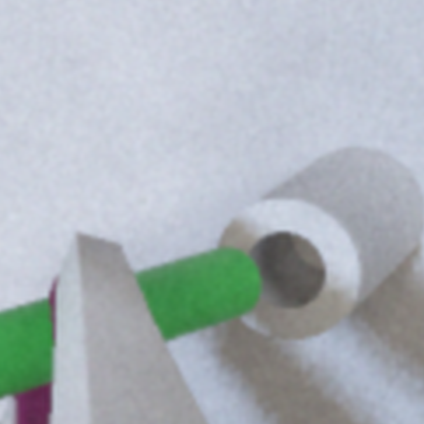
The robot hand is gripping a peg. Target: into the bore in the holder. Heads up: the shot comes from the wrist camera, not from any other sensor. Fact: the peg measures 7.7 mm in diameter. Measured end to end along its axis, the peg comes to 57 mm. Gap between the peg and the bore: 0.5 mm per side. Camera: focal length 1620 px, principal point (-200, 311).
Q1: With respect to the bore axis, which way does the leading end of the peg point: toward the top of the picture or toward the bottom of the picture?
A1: Down
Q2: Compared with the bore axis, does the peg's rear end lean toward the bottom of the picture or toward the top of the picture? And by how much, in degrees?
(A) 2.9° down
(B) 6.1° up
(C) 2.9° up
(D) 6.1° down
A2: C
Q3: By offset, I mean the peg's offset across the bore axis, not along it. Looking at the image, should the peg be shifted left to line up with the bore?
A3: No
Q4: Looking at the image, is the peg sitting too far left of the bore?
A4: Yes
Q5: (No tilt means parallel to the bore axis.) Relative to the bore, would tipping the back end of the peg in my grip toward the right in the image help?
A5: Yes
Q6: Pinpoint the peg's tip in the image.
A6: (229, 282)
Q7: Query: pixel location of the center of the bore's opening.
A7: (285, 270)
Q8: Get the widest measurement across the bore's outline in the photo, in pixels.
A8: 82 px
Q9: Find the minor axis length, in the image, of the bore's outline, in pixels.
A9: 75 px
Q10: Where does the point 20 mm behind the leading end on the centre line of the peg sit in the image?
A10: (114, 318)
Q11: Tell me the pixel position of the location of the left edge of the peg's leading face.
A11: (198, 273)
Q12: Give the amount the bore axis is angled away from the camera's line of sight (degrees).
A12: 24.1°
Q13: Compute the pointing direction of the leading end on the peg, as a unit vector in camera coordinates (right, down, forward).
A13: [0.73, -0.19, 0.66]
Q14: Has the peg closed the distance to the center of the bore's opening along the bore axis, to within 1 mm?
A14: No
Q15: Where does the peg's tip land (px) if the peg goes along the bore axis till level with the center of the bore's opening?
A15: (248, 267)
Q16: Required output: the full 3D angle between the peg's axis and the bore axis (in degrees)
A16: 13.3°
